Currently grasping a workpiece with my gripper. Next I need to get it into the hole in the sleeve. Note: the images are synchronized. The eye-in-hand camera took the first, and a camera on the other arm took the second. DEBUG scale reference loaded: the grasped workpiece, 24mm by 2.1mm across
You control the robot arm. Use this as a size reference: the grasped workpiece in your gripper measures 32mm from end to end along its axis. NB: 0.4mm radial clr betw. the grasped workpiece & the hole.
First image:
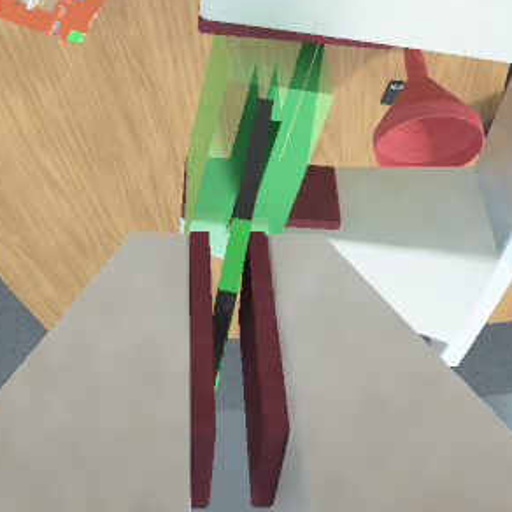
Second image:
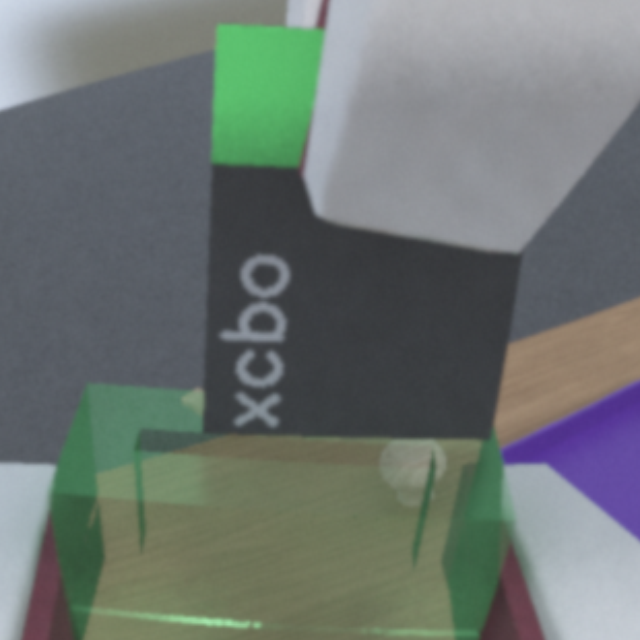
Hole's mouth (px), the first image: [251, 181]
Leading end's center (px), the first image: [254, 164]
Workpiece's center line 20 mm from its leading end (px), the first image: [232, 272]
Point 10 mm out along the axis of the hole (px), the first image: [254, 233]
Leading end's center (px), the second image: [348, 433]
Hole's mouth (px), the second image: [285, 449]
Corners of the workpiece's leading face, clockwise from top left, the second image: [202, 422], [484, 429], [490, 441], [201, 434]
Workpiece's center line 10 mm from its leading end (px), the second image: [360, 320]
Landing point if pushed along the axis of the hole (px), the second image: [346, 446]
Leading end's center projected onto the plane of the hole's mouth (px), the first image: [253, 157]

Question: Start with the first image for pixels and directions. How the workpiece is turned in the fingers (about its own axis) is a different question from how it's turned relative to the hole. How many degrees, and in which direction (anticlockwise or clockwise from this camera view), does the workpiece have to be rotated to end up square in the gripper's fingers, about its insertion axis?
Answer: 3°, anticlockwise

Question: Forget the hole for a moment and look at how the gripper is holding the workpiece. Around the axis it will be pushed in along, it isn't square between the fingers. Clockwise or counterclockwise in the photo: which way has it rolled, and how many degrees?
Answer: clockwise, 3 degrees

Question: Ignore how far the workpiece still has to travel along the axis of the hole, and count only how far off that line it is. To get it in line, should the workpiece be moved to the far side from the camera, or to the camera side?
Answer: To the far side from the camera, 5 mm.

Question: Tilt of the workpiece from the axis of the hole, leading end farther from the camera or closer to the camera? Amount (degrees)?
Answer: 3° farther

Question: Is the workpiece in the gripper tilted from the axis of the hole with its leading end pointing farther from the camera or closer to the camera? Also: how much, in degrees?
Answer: 3° farther

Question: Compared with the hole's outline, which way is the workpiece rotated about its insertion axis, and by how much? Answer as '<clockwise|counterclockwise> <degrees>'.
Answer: counterclockwise 5

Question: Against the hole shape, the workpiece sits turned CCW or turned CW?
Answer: CCW

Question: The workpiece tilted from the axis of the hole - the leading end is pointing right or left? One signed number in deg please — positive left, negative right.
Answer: -10

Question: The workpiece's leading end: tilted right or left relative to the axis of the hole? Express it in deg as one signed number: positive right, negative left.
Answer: 10
